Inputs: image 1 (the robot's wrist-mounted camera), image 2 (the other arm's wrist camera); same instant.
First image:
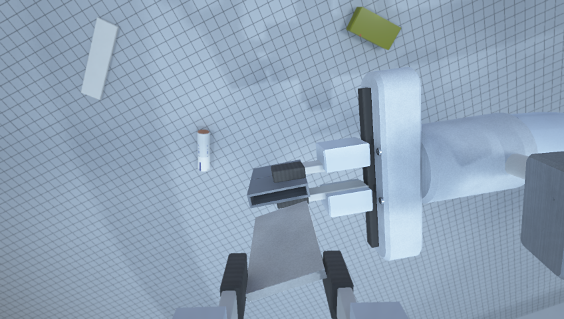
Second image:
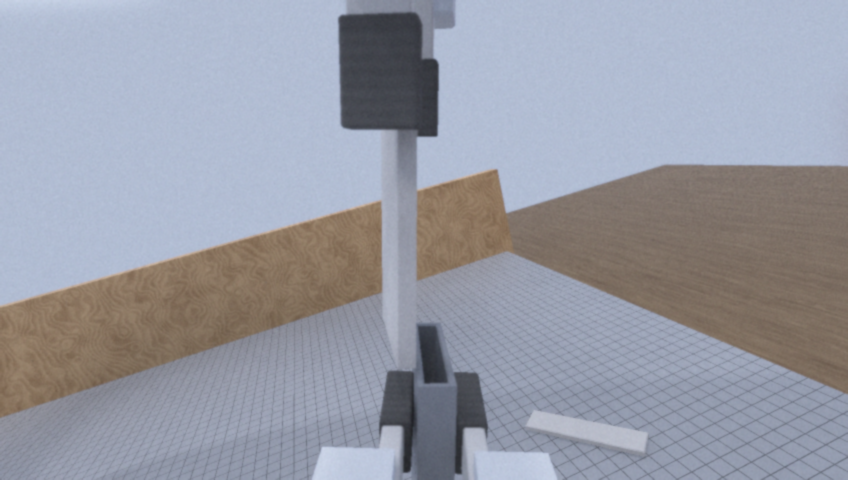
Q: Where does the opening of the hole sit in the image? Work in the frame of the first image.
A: [278, 196]
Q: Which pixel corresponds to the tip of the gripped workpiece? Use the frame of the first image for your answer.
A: [281, 211]
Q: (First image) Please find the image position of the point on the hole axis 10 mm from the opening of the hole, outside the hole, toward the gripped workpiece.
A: [278, 202]
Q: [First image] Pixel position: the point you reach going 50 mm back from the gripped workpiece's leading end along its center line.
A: [284, 260]
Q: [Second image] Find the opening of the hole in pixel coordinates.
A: [431, 349]
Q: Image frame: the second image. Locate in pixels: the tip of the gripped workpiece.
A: [397, 339]
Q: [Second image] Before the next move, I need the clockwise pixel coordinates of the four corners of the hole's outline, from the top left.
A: [417, 324], [435, 324], [448, 382], [424, 382]
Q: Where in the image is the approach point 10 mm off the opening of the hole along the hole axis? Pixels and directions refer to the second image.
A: [431, 315]
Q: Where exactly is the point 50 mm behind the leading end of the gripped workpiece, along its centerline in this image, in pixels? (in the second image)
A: [396, 155]
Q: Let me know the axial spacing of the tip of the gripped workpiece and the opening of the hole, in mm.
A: 3.1 mm
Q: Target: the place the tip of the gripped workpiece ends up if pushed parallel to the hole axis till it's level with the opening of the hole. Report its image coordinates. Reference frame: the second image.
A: [397, 350]
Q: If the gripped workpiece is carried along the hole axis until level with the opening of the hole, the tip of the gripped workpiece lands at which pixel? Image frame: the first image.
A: [281, 209]
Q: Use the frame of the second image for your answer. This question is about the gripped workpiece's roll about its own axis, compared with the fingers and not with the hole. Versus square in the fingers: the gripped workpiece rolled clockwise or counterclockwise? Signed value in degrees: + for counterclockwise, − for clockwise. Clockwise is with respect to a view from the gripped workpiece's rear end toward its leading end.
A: 18
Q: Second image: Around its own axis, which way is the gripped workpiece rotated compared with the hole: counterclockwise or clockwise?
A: counterclockwise
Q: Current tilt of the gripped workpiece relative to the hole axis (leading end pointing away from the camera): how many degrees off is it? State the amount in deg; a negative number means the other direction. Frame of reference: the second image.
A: 0
